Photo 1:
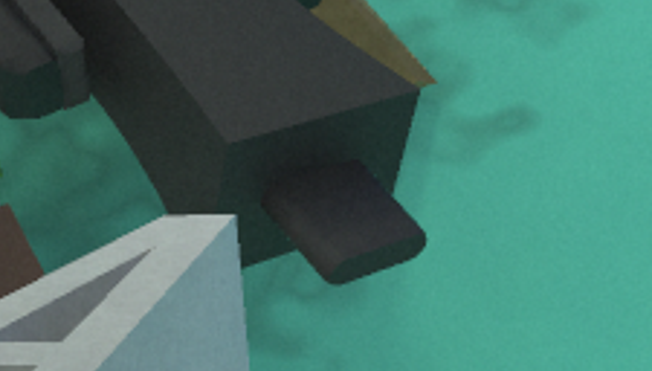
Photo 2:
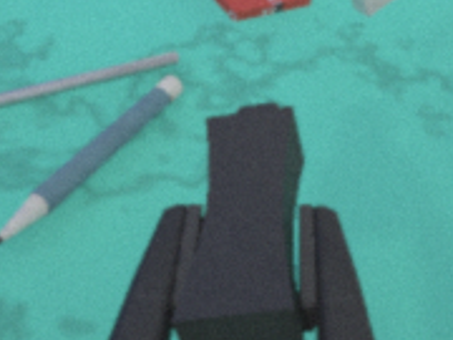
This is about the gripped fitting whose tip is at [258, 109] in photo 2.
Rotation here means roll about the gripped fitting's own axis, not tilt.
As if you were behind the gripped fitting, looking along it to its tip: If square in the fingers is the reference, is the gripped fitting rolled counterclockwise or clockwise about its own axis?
Counterclockwise
